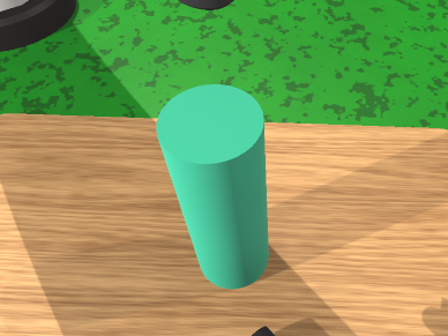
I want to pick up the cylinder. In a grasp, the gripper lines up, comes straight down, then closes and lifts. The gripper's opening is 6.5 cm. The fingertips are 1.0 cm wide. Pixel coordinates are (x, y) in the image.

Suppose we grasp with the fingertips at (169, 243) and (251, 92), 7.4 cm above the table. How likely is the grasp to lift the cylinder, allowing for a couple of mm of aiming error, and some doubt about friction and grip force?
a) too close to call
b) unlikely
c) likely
c
